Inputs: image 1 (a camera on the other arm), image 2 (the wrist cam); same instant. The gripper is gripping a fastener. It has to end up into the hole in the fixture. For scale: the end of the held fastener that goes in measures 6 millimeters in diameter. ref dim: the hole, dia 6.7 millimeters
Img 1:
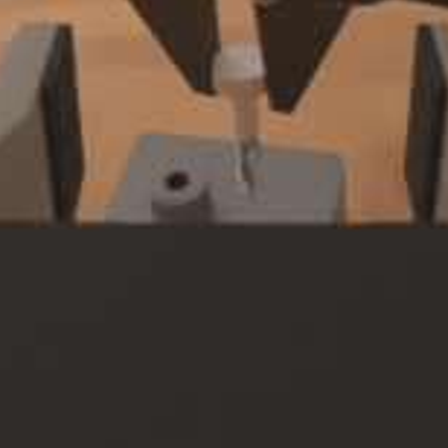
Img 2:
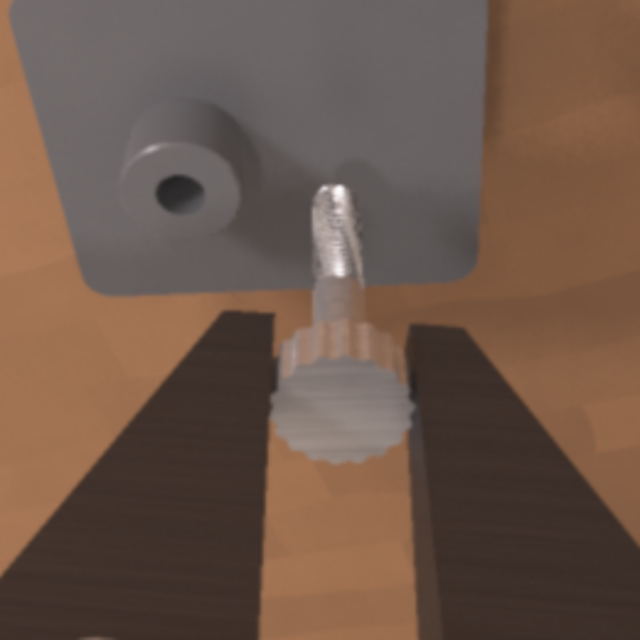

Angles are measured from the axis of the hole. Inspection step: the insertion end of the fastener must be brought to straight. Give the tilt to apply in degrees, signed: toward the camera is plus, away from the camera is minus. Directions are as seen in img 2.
7°

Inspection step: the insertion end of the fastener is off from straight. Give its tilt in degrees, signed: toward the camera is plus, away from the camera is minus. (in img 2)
-7°

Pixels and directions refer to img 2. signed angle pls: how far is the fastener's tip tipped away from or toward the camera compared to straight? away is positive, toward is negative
+7°

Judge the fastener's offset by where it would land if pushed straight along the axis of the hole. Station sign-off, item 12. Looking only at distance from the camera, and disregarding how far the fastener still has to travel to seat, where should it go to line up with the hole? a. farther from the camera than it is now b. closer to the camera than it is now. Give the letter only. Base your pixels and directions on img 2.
a

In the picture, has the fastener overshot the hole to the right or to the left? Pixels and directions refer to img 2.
It has overshot to the right.
